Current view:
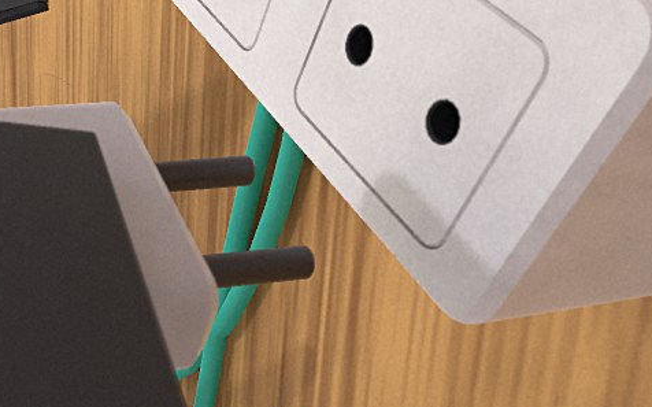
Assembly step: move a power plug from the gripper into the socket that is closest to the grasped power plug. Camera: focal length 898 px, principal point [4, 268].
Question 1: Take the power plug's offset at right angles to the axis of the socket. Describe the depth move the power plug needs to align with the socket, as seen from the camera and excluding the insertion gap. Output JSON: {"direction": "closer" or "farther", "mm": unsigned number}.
{"direction": "closer", "mm": 5.8}
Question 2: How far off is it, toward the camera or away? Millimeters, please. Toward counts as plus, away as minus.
-5.8 mm
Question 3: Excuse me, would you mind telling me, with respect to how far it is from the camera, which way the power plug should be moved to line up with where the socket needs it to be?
Nearer the camera
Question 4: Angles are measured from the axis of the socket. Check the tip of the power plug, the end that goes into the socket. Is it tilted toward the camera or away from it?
Toward the camera
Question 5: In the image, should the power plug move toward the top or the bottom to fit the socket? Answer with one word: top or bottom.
top
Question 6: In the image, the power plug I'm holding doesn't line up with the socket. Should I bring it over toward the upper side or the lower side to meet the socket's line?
upper
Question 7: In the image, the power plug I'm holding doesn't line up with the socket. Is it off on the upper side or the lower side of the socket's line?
lower
